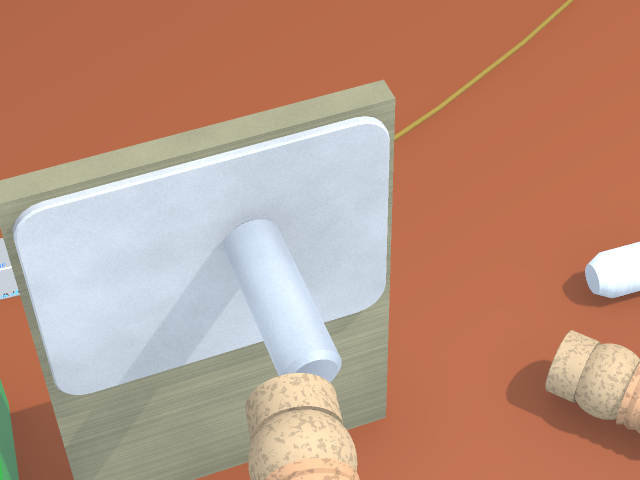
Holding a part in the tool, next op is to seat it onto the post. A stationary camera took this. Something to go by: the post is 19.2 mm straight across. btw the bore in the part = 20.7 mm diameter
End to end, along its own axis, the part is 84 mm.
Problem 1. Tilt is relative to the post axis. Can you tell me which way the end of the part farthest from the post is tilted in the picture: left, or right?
Left
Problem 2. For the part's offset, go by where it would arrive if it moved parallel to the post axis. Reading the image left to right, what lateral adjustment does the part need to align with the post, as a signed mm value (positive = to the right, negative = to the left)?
+9 mm
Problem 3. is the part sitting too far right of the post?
no
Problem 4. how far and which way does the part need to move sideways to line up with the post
9 mm right
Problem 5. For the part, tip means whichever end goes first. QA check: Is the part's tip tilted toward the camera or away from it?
The tip is tilted 5° away from the camera.
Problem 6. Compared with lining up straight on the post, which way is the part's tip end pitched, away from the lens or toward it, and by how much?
Away from the lens, 5°
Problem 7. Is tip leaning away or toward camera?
away
